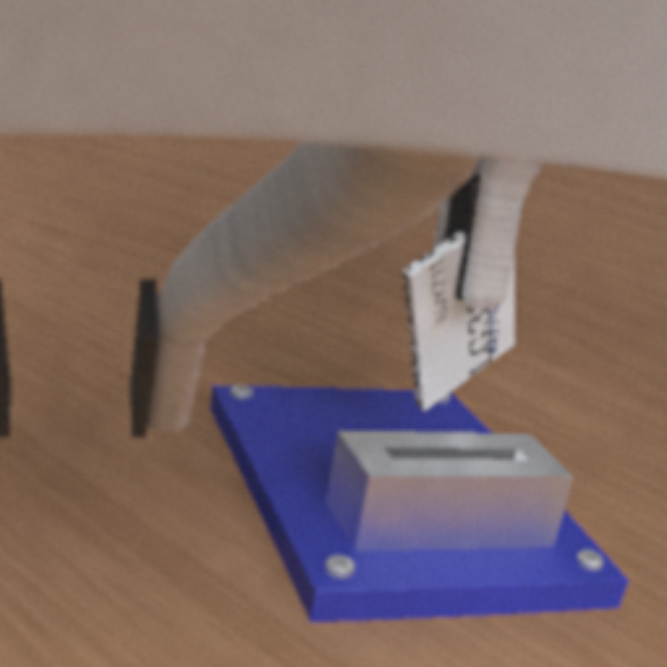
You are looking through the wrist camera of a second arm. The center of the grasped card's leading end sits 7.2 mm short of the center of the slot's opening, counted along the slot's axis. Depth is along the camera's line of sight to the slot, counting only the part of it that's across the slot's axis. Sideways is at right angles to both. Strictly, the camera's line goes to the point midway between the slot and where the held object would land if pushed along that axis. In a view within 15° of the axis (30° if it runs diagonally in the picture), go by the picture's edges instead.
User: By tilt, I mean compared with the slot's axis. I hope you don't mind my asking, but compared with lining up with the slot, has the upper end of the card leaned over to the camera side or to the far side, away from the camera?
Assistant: Camera side
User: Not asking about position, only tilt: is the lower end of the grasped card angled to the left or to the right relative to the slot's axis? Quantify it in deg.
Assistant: Right, 9 degrees
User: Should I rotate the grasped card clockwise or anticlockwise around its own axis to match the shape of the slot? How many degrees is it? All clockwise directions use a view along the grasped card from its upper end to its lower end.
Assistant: Clockwise, 22 degrees
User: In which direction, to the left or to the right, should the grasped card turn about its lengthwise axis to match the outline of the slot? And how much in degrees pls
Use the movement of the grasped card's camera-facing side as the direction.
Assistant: Left, 22 degrees
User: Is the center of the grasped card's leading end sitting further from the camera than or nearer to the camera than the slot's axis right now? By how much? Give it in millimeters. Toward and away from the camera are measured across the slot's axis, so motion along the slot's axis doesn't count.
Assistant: Further, 20 mm
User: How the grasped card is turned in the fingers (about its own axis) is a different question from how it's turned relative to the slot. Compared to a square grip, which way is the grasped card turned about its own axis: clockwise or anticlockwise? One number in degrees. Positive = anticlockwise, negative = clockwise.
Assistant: +18
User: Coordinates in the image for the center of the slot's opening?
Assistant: (457,453)
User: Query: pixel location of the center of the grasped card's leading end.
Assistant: (466,374)
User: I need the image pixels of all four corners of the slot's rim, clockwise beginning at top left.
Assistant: (382,446), (517,449), (528,460), (391,458)
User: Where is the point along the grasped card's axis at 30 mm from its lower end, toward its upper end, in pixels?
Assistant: (460,247)
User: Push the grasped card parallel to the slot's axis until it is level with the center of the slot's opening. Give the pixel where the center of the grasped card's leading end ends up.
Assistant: (459,410)
